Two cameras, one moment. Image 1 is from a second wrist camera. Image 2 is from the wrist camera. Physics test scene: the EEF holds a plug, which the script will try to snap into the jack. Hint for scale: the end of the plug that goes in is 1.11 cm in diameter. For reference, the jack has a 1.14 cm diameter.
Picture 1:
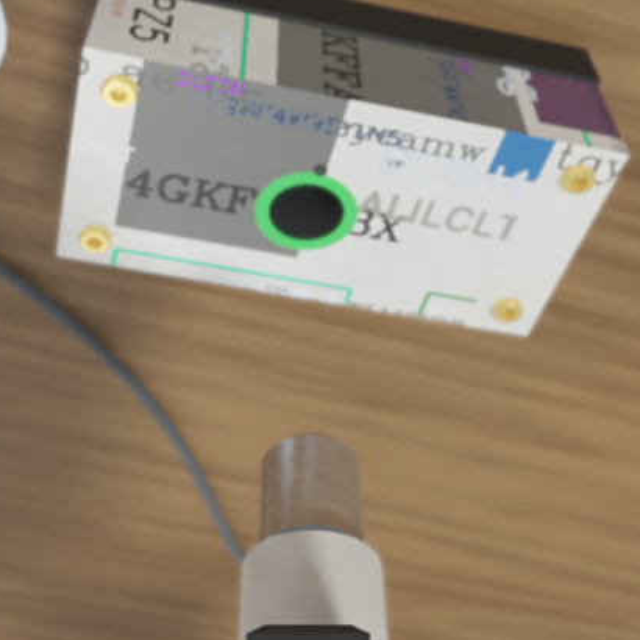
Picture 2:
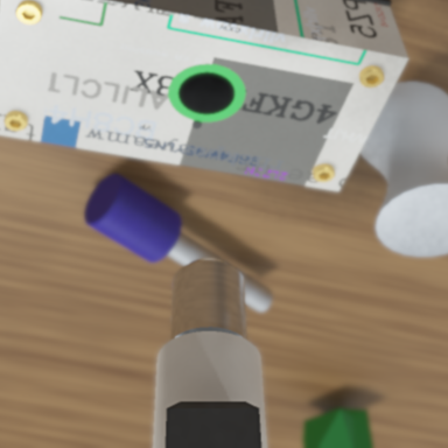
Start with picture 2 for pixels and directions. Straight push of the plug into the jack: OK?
Yes. It's lined up and straight, so guide it straight in.
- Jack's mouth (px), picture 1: [306, 212]
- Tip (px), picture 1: [310, 452]
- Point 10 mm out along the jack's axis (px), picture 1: [307, 260]
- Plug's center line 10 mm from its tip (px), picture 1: [311, 533]
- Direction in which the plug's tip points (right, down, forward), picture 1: [0.01, -0.60, 0.80]
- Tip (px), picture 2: [208, 273]
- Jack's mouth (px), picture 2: [206, 93]
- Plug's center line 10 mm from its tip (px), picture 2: [208, 333]
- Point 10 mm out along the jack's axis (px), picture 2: [207, 129]
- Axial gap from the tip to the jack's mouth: 41.4 mm
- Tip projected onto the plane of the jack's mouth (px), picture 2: [206, 93]
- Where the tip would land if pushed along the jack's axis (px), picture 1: [306, 212]
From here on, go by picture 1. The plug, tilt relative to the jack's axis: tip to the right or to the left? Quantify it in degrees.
0 degrees
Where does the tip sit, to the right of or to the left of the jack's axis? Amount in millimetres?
0.0 mm
